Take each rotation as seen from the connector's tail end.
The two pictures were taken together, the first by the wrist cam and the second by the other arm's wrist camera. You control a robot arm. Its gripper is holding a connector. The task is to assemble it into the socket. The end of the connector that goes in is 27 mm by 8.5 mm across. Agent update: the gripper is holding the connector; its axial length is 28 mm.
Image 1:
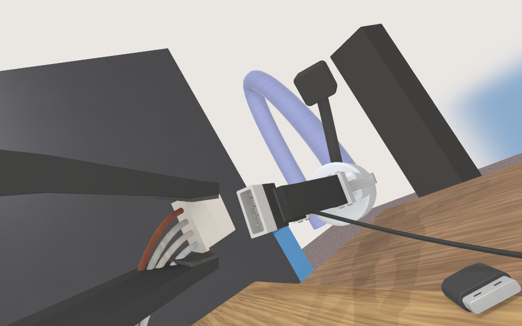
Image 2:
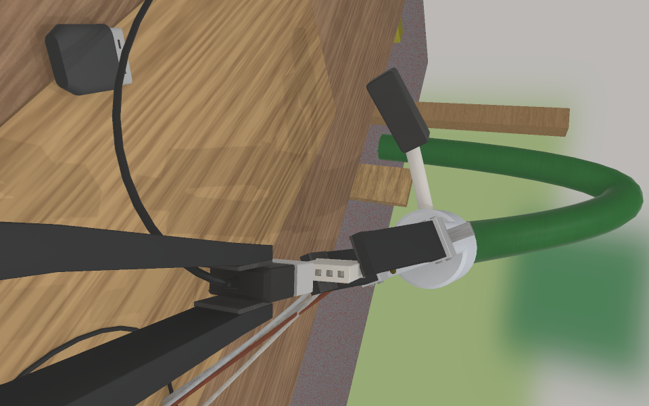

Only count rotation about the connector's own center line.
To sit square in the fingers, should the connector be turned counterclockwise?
No

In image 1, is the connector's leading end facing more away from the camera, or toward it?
Away
